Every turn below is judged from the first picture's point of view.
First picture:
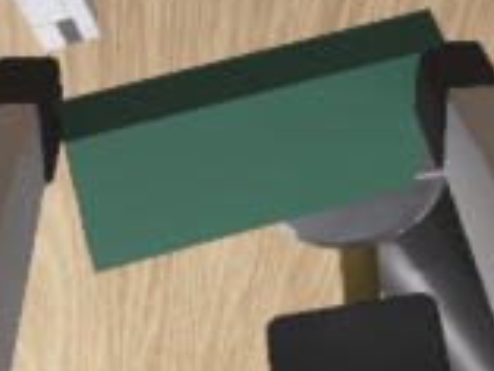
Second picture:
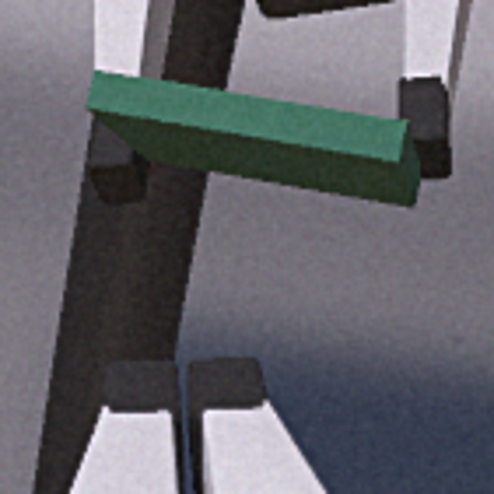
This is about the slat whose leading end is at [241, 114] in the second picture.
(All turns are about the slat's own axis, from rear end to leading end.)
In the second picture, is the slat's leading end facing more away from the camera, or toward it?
toward

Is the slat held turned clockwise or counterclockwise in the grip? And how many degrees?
15 degrees counterclockwise

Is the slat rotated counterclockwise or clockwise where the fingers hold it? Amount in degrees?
15 degrees counterclockwise

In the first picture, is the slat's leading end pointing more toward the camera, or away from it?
away
